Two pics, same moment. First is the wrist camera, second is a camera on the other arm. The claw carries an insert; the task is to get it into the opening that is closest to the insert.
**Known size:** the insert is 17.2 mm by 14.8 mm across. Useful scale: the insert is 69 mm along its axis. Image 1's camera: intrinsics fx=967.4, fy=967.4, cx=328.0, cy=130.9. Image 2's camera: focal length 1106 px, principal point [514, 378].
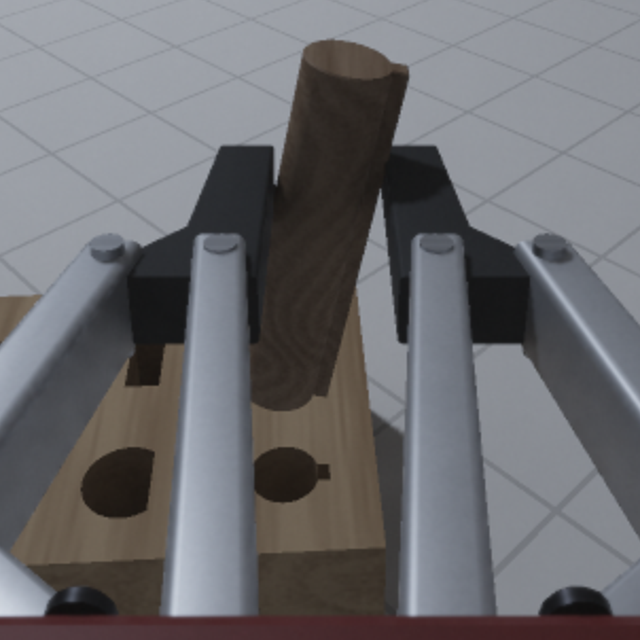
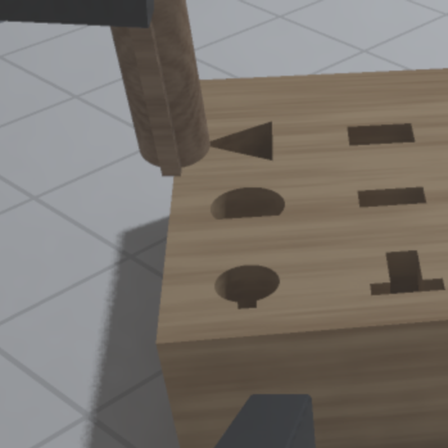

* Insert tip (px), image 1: [276, 384]
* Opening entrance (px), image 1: [284, 473]
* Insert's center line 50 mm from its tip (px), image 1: [326, 160]
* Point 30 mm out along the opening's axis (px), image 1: [278, 371]
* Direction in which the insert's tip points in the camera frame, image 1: [-0.19, 0.87, 0.46]
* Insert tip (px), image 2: [175, 146]
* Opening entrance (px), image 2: [247, 283]
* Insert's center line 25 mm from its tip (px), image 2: [155, 48]
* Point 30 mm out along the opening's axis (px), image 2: [230, 172]
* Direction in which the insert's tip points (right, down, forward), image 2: [-0.08, 0.61, 0.79]
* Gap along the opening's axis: 37 mm
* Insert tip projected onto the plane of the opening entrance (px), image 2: [201, 286]
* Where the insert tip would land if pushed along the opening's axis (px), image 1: [283, 514]
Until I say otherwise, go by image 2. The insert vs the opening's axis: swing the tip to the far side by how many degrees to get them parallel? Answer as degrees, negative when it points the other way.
-12
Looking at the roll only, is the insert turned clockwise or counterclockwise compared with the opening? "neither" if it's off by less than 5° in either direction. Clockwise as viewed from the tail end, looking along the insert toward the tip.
neither
